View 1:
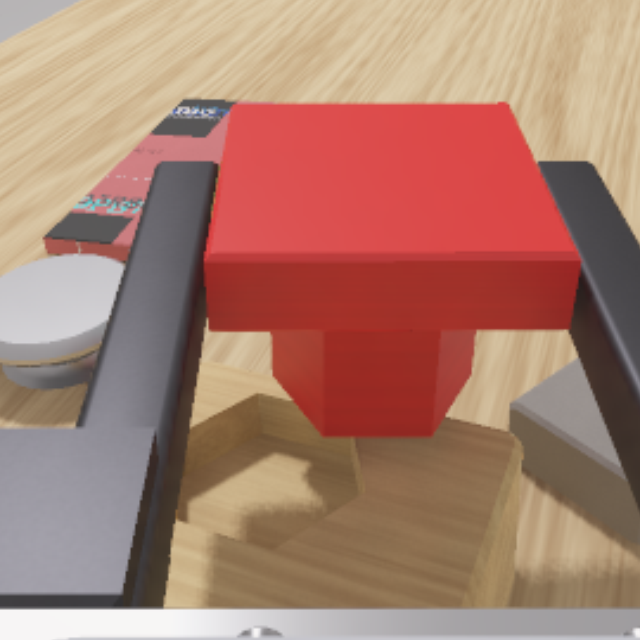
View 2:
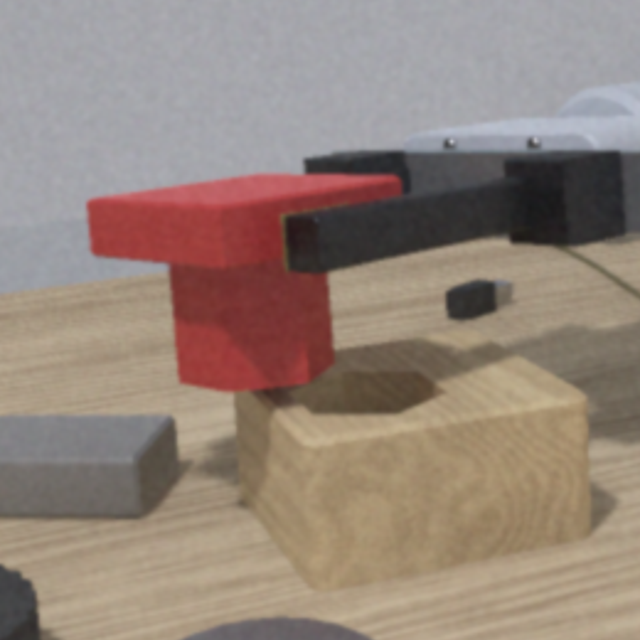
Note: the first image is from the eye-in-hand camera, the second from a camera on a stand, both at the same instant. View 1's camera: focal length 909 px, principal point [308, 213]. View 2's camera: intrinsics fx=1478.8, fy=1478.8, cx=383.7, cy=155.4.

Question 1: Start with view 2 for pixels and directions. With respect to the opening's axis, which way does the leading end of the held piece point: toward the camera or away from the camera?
Toward

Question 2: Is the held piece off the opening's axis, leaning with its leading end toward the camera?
Yes

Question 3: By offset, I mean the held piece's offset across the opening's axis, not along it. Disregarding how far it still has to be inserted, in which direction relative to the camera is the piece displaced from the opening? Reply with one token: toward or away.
away

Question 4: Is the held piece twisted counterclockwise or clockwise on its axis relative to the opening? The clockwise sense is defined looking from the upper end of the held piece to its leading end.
Counterclockwise

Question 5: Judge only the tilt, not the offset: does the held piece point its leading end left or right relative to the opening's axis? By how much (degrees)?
Right, 1°

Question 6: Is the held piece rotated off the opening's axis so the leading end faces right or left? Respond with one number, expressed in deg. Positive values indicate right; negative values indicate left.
+1

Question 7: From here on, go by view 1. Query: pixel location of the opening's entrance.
[264, 463]

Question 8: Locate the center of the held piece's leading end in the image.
[371, 375]

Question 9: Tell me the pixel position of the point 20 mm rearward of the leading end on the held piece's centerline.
[374, 295]

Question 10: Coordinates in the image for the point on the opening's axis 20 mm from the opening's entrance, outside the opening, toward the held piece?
[254, 381]

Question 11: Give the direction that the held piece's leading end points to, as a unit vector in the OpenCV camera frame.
[0.01, 0.86, 0.51]

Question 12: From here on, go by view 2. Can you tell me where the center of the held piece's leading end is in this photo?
[257, 373]

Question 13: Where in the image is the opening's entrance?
[367, 392]

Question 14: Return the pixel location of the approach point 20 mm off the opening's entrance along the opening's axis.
[363, 316]

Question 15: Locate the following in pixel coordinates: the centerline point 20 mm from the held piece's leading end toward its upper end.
[251, 296]

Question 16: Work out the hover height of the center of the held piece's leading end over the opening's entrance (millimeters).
5.5 mm

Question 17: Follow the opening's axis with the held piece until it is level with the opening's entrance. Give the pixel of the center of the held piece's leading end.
[259, 393]

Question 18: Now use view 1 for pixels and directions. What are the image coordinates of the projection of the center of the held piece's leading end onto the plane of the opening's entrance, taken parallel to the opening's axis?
[372, 395]

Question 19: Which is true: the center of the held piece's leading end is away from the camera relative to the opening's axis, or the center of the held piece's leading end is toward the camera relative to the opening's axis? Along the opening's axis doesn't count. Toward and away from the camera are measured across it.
Away

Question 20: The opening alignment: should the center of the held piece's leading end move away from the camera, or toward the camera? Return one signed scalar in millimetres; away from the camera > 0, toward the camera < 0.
-16.8
